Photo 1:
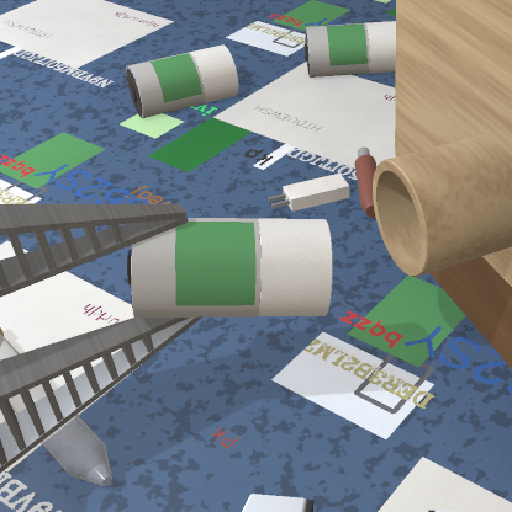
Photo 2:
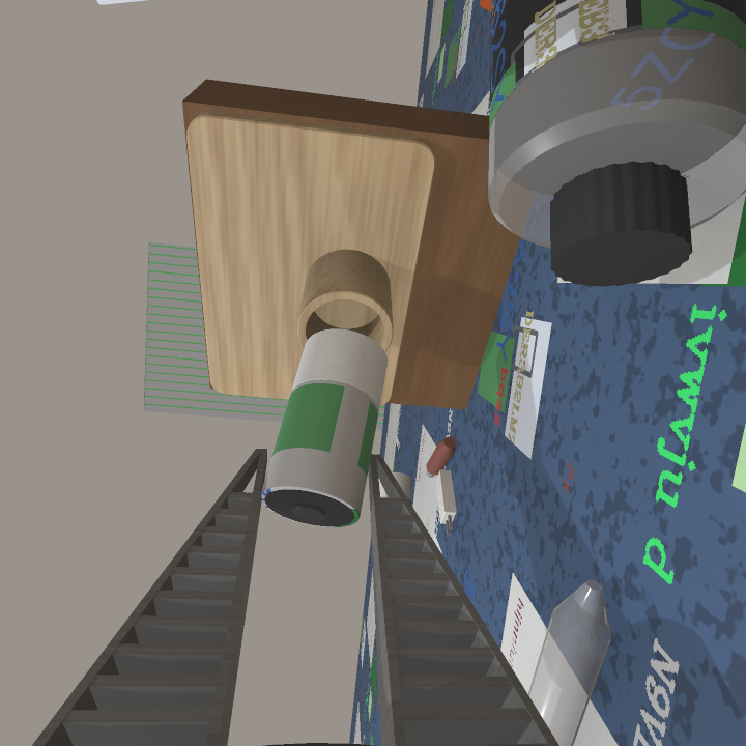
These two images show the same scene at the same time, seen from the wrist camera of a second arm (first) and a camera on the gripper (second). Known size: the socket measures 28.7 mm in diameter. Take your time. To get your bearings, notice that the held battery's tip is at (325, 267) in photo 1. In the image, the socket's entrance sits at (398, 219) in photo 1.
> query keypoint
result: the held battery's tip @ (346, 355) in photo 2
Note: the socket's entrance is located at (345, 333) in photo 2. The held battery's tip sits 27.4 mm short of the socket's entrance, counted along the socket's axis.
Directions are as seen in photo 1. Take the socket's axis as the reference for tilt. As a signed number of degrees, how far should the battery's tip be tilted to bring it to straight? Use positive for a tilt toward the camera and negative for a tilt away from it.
-8°

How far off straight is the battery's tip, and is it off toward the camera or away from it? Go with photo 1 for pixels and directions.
8°, toward the camera

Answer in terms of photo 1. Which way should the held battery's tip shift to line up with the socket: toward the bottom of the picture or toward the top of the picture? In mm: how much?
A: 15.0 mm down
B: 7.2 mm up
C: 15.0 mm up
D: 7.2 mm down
B

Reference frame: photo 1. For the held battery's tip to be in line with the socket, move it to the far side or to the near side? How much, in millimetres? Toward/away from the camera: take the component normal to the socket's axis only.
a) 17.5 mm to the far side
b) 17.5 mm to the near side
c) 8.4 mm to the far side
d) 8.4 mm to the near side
c

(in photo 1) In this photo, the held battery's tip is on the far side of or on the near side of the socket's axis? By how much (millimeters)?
Near side, 8.4 mm

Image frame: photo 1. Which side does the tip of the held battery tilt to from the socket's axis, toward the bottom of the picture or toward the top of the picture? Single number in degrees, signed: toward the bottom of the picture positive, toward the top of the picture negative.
+16
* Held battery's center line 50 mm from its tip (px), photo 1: (133, 267)
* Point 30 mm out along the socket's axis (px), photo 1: (301, 247)
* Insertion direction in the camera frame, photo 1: [0.90, -0.28, 0.32]
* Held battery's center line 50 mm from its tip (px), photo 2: (309, 509)
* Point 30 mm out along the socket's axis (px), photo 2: (342, 387)
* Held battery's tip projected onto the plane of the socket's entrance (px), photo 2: (348, 307)
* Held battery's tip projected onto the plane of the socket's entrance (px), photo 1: (416, 240)

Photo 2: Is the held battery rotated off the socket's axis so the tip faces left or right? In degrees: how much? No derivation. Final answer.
Right, 9 degrees

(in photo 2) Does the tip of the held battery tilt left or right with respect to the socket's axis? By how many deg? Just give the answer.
Right, 9 degrees
